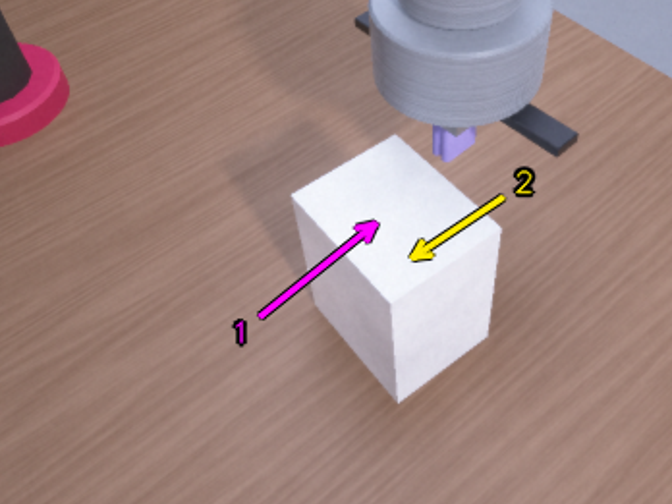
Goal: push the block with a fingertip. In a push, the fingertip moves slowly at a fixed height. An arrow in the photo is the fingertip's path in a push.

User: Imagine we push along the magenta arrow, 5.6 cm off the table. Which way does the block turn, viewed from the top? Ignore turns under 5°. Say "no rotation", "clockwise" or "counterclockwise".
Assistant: clockwise
